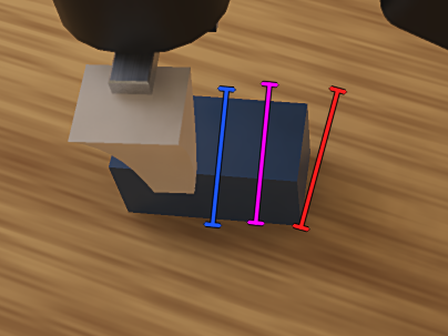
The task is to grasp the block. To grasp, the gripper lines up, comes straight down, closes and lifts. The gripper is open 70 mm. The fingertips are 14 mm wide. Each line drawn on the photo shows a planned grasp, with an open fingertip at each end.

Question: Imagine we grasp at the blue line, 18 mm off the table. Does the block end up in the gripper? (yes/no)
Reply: yes
